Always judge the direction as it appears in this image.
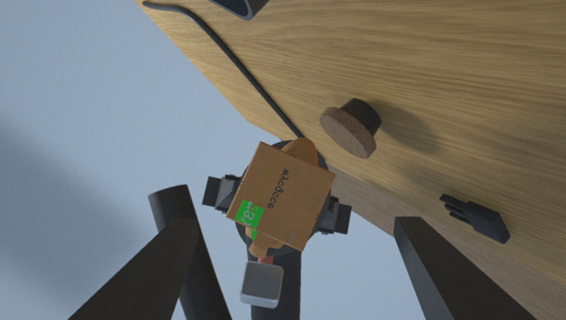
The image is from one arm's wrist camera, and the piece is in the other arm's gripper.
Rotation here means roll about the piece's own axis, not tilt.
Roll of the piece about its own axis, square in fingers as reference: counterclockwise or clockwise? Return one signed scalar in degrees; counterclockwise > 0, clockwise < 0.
-12

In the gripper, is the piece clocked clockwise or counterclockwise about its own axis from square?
clockwise
